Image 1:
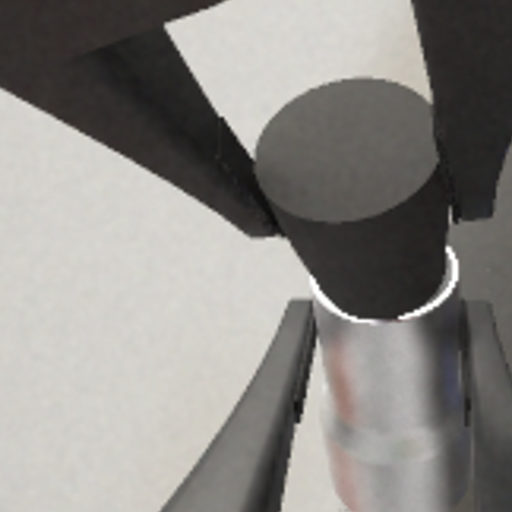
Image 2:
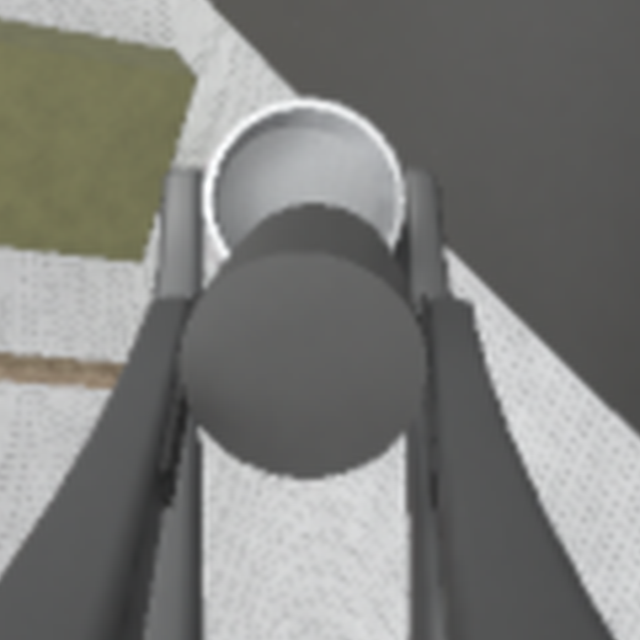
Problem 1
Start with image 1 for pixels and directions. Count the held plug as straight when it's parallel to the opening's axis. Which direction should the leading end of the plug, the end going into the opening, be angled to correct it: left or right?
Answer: left
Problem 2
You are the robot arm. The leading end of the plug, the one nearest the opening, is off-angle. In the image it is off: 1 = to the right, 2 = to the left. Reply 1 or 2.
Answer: 1
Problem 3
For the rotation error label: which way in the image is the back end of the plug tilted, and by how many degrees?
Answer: Left, 7°
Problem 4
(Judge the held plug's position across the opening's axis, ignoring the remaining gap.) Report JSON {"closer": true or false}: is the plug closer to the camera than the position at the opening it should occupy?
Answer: {"closer": true}
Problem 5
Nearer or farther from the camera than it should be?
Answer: nearer
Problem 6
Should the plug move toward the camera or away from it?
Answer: away
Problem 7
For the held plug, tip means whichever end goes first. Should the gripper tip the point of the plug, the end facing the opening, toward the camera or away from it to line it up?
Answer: Toward the camera
